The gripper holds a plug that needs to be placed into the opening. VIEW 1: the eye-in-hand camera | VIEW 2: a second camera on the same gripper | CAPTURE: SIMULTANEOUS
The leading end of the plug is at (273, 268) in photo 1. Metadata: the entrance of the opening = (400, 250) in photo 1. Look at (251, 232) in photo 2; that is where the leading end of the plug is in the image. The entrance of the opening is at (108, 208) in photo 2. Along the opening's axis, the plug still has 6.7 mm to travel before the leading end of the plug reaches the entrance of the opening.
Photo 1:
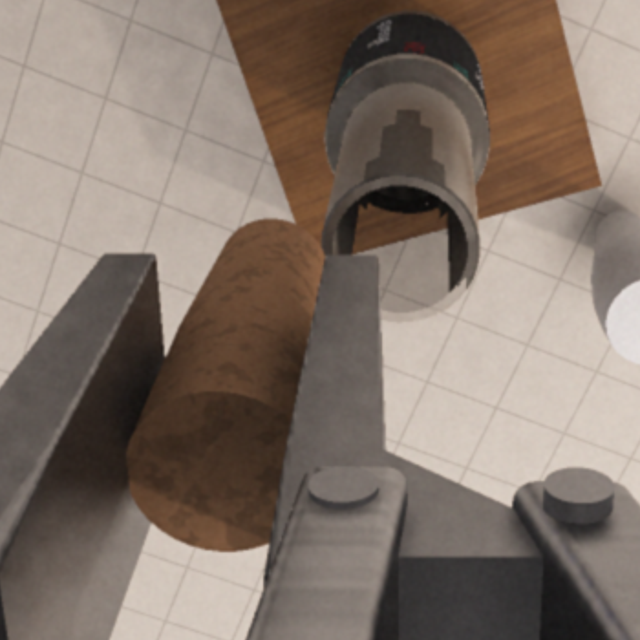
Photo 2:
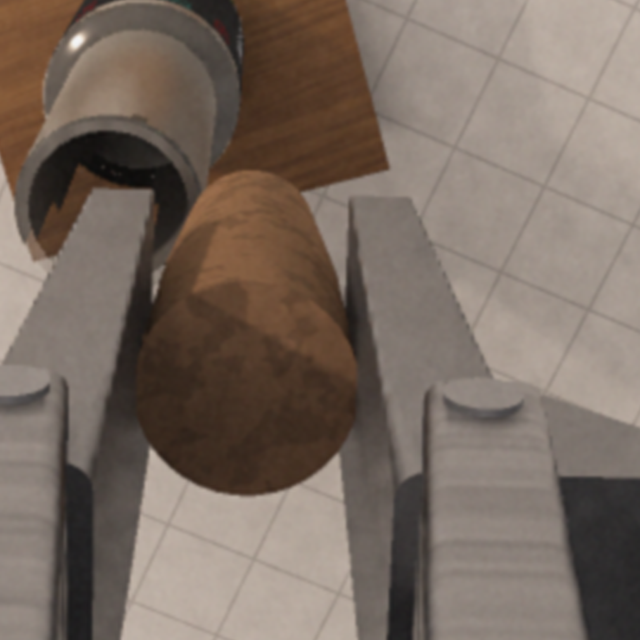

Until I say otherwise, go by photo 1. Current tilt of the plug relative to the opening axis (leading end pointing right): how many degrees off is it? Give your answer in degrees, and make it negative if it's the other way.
-1
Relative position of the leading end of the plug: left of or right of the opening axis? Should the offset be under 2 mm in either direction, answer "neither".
Left
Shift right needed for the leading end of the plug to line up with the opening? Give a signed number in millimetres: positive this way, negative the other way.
15
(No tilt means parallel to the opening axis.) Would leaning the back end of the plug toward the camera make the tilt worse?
No
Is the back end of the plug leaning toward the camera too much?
No
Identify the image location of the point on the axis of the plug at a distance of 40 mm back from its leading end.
(229, 441)
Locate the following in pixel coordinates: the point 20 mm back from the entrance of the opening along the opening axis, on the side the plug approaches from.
(396, 313)
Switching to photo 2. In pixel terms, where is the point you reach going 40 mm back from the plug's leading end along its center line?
(247, 364)
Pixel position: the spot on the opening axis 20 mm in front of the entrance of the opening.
(89, 270)
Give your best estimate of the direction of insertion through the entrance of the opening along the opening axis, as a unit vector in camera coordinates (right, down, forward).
[0.01, -0.25, 0.97]
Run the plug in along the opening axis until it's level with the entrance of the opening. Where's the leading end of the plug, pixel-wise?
(252, 212)
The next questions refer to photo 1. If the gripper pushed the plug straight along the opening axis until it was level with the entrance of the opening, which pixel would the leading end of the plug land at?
(279, 248)
